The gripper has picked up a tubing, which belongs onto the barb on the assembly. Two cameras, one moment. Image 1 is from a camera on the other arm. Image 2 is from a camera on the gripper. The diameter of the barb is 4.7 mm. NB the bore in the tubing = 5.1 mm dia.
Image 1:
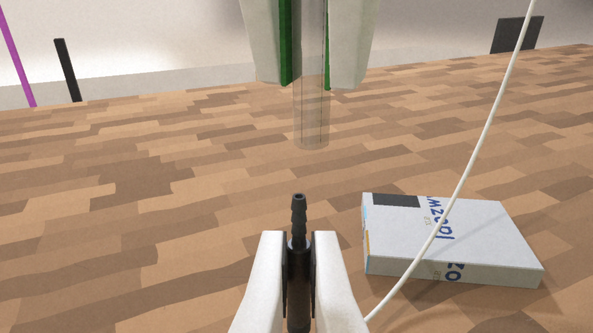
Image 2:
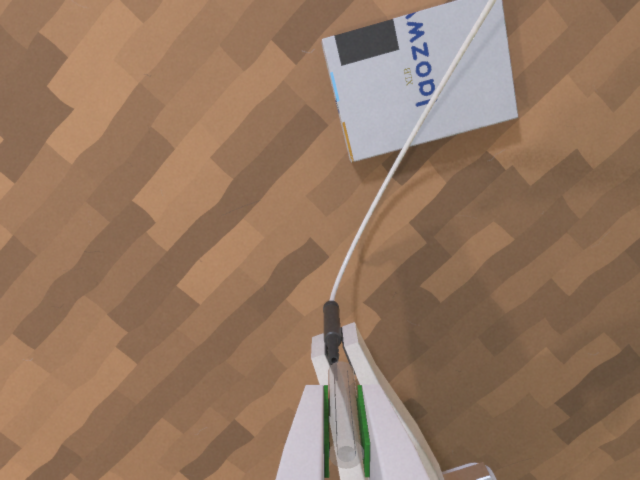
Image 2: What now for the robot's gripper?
Shift the tubing 2.4 mm left and 3.4 mm away from the camera. Then push it straight on.
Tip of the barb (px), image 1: x=298, y=196
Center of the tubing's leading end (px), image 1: x=311, y=143
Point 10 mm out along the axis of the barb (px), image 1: x=299, y=164
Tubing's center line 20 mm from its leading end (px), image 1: x=311, y=67
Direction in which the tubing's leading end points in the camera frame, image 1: [0.01, 0.89, 0.46]
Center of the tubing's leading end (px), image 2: x=340, y=372
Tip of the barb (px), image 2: x=333, y=360
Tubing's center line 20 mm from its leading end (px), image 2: x=343, y=407
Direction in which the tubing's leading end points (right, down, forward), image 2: [0.01, -0.24, 0.97]
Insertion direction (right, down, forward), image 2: [0.01, -0.23, 0.97]
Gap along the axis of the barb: 15.2 mm
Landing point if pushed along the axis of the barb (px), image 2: x=339, y=352
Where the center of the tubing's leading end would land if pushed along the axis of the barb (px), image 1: x=310, y=191
